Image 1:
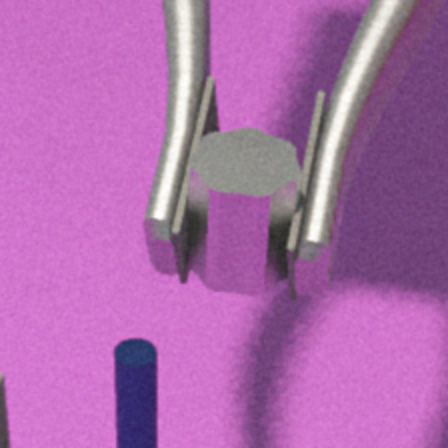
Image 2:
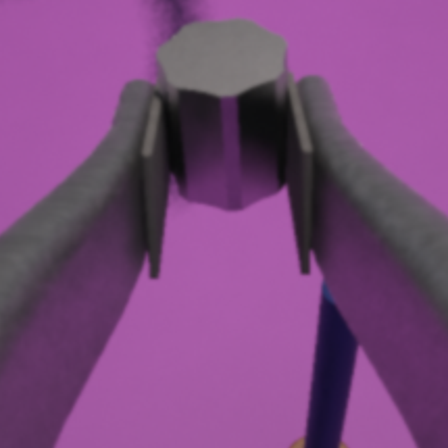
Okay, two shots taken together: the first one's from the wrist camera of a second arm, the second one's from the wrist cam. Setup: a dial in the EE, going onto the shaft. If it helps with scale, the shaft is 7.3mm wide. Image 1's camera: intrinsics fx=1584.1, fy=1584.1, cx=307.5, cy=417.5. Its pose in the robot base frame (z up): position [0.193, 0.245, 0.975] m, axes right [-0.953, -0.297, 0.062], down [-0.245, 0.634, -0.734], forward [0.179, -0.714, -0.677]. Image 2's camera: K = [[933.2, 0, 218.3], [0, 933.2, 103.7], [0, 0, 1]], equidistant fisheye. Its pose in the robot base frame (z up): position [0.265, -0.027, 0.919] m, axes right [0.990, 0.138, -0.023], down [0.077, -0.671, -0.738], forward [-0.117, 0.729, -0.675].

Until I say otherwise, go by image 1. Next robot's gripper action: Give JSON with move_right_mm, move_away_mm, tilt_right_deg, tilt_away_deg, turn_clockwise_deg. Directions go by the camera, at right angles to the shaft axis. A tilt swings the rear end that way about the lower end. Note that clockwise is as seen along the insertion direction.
{"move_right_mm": -16.3, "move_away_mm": 6.2, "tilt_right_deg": -1, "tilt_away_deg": 4, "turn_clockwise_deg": 0}
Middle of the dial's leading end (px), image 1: [239, 262]
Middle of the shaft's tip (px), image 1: [135, 351]
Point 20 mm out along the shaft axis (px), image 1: [133, 254]
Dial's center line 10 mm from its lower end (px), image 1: [242, 211]
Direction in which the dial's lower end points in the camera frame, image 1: [-0.08, 0.69, 0.72]
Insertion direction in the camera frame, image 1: [-0.06, 0.73, 0.68]
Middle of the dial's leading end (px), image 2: [229, 170]
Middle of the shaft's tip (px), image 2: [345, 286]
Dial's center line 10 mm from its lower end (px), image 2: [226, 113]
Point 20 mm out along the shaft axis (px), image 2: [356, 200]
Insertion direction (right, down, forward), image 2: [0.02, 0.74, 0.67]
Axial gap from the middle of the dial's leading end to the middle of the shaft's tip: 2.37 cm
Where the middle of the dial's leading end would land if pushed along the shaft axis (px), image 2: [231, 275]
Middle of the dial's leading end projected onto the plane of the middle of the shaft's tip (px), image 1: [234, 377]

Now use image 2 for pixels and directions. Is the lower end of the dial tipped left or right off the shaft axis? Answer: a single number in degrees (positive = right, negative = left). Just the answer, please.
2.0

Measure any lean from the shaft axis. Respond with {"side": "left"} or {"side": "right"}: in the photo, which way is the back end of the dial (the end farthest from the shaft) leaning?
{"side": "left"}

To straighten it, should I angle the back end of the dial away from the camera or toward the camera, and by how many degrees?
Toward the camera, 3.4 degrees
